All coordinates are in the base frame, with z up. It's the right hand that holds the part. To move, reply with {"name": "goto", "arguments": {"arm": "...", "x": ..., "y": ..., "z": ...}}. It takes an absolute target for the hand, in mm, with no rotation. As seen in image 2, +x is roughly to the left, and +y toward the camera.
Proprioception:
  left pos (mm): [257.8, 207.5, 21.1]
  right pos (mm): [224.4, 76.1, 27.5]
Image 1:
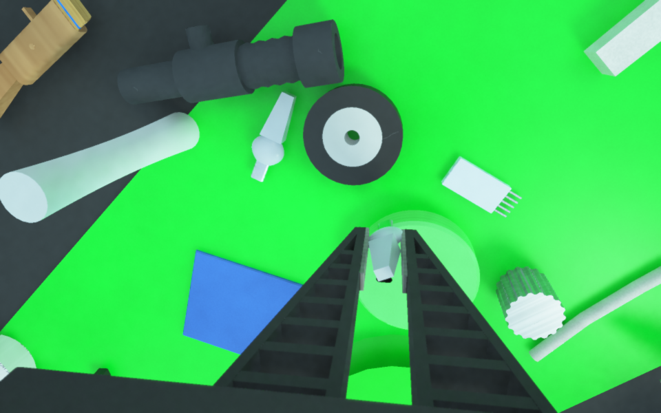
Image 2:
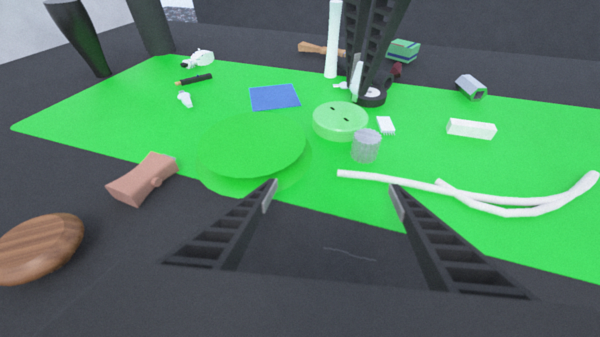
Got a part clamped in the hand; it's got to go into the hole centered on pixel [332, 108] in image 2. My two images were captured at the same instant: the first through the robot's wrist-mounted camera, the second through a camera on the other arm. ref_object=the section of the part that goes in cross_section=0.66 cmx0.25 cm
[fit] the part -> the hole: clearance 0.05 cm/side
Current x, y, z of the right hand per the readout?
[224.4, 76.1, 27.5]
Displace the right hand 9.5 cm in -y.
{"name": "goto", "arguments": {"arm": "right", "x": 224.4, "y": -18.9, "z": 27.5}}
